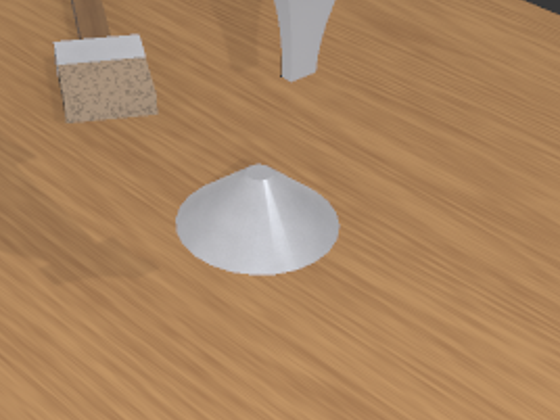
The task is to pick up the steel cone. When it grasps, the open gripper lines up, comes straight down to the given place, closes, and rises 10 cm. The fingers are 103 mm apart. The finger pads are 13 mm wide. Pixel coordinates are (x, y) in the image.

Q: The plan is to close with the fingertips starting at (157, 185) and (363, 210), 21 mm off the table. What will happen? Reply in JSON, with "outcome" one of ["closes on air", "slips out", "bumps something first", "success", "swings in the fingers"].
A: {"outcome": "slips out"}
